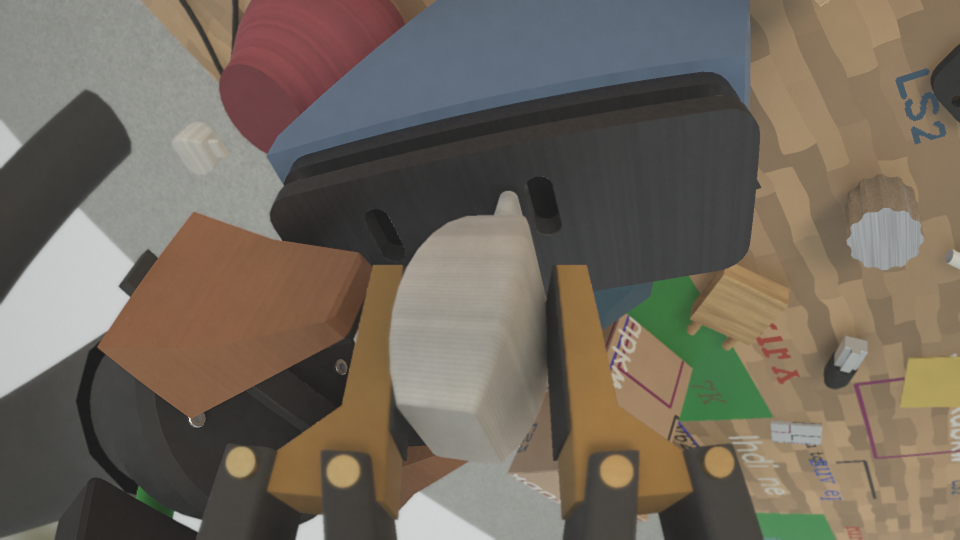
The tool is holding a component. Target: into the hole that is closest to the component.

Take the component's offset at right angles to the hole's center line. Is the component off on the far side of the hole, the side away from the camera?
Yes
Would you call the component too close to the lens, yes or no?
No
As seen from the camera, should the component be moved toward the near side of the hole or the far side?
near
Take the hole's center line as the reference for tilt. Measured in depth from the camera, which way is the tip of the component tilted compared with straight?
Toward the camera
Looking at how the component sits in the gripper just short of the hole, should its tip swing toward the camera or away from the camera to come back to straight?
Its tip should swing 2° away from the camera.
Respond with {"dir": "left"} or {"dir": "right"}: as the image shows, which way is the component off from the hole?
{"dir": "left"}
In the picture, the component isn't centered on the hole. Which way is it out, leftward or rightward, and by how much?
Leftward, 6.1 mm
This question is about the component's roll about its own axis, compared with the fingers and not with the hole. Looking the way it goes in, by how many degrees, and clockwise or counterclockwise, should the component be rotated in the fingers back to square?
It should be rotated 14° clockwise back to square.
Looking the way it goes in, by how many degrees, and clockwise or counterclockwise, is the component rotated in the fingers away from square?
It's rotated 14° counterclockwise away from square.
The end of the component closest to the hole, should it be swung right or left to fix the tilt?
It should be swung left.
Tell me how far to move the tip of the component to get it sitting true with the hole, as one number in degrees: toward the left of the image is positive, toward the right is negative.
12°
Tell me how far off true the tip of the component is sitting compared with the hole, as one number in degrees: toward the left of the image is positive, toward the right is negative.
-12°
